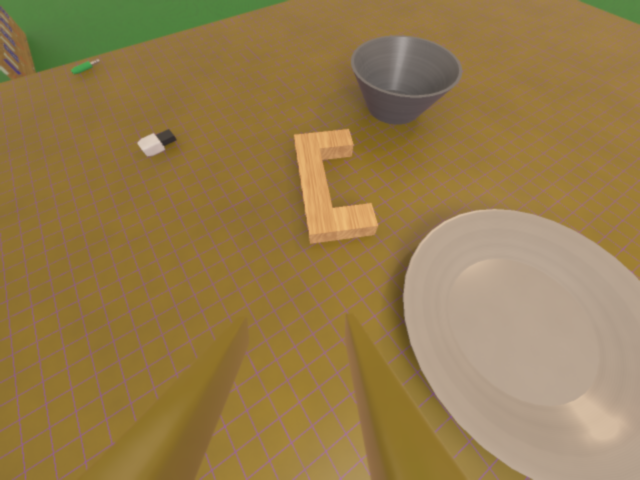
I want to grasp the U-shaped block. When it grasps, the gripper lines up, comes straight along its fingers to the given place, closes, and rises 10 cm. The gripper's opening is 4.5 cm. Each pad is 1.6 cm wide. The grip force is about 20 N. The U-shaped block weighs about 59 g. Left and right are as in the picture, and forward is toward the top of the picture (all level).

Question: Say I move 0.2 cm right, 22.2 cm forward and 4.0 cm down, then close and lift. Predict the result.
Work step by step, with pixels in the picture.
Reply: Open fingertips: (288, 106) and (333, 105)
Their height above the table: 5.8 cm
Way in: clear.
Between the pads: nothing. They close 5.4 cm to the side of it.
Answer: The fingers miss it, and close on air.

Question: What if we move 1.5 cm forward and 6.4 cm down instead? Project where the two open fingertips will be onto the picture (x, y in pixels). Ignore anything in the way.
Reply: (272, 321) and (336, 320)

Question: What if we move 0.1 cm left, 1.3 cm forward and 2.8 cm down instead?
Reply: (261, 314) and (338, 312)

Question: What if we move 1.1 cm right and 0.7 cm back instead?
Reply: (270, 346) and (369, 343)

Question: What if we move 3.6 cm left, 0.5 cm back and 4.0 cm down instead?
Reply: (202, 349) and (278, 347)
